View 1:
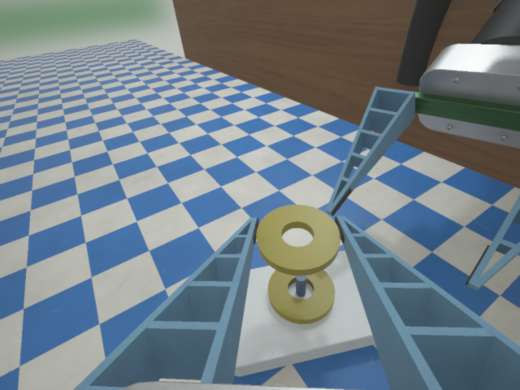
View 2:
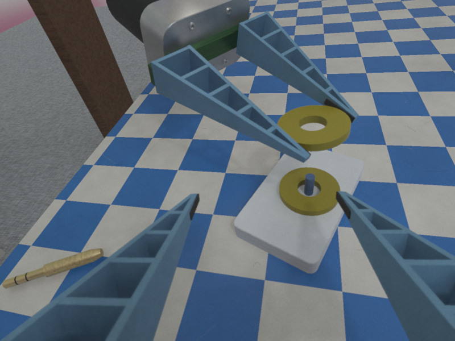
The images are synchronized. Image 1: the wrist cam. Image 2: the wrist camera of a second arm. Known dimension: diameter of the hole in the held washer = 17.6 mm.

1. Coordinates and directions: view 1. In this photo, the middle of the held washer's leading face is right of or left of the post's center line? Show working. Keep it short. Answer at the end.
Leading end at (297, 240), post at (301, 276)
Gap along the axis ≈ 38.7 mm
Pushed straight on, it lands at (296, 281)
Its miss has a component of 4.1 px left
Scale that way ≈ 1.56 px/mm
Offset = 4.1 / 1.56 = 2.6 mm
Answer: left
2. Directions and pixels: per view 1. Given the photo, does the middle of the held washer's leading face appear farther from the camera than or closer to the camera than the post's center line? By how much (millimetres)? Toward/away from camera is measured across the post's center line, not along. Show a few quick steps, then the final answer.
View 1: leading end at (297, 240), post at (301, 276)
View 2: leading end at (312, 130), post at (310, 176)
Let g be the gap along the axis, d the offset away from view 1's camera, and s the offset to the right in view 1
s ≈ -2.6 mm
In view 1 it looks 19.4 mm out along the axis: 0.58 g + 0.81 d + 0.01 s = 19.4
In view 2 it looks 30.1 mm out along the axis: 0.7 g - 0.43 d - 0.58 s = 30.1
Solving: g = 38.6 mm, d = -3.7 mm
Answer: 3.7 mm closer
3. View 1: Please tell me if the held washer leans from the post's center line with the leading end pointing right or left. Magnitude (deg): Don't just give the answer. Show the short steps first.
Leading end at (297, 240)
10 mm back along its center line: (297, 228)
If it were straight, that would be at (297, 227)
The difference has a component of 0.1 px right
At about 1.9 px/mm, that's 0.1 / 1.9 = 0.1 mm
Its top leans asin(0.1 / 10) = 1° that way, so its leading end points left
Answer: 1° left
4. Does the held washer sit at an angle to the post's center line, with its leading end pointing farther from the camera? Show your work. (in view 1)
Leading end at (297, 240)
10 mm back along its center line: (297, 228)
If it were straight, that would be at (297, 227)
The difference has a component of 1.0 px closer to the camera
At about 1.33 px/mm, that's 1.0 / 1.33 = 0.8 mm
Its top leans asin(0.8 / 10) = 5° that way, so its leading end points farther from the camera
Answer: yes
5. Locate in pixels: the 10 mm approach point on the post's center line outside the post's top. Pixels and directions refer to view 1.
(301, 267)
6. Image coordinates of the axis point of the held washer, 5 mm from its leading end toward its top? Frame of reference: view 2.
(312, 123)
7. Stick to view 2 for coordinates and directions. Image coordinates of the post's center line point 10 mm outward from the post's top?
(311, 166)
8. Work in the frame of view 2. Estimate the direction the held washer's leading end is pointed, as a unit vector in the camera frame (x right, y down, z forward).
[0.18, 0.74, 0.65]
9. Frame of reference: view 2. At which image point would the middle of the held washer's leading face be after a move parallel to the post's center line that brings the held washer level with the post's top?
(308, 172)
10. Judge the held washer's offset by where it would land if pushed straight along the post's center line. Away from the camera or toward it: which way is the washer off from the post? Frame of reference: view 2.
away
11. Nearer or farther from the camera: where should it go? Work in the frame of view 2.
nearer
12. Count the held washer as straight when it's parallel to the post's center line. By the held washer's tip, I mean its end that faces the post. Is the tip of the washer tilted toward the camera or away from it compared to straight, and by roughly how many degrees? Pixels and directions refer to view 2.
Toward the camera, 2°
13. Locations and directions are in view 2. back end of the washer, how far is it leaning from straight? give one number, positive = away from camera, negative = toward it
+2°
